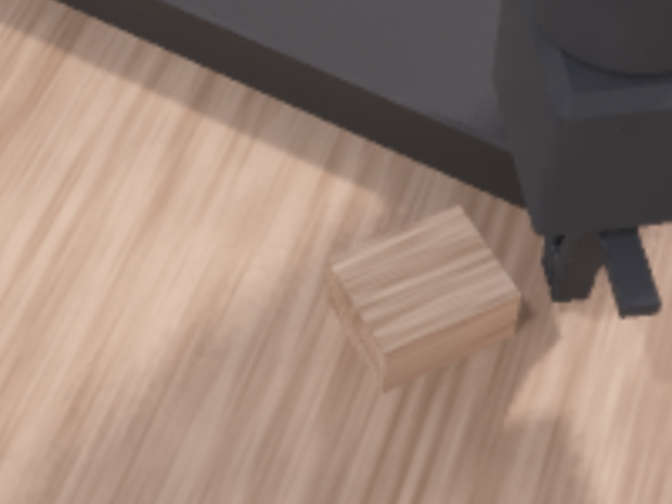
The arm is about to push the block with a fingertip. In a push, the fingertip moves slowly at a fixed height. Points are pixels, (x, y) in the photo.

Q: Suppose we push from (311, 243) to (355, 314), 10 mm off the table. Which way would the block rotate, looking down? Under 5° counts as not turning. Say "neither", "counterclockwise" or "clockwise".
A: counterclockwise

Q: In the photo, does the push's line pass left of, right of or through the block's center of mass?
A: Left of it

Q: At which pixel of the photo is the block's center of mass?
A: (421, 297)

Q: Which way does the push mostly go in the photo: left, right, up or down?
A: down
